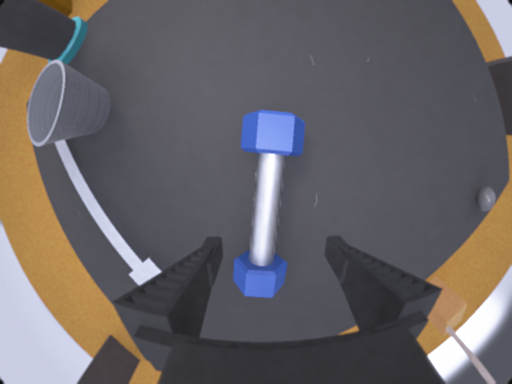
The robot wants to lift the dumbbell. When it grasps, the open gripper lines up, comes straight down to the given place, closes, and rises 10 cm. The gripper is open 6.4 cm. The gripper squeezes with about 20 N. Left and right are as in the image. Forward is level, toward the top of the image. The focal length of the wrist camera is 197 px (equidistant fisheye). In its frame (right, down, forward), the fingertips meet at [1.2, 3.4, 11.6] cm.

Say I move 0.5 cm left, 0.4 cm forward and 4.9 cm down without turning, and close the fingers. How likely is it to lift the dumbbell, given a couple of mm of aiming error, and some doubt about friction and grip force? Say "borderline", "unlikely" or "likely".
unlikely

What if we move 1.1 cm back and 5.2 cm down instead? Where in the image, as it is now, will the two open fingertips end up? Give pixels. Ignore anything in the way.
[233, 230] and [305, 230]
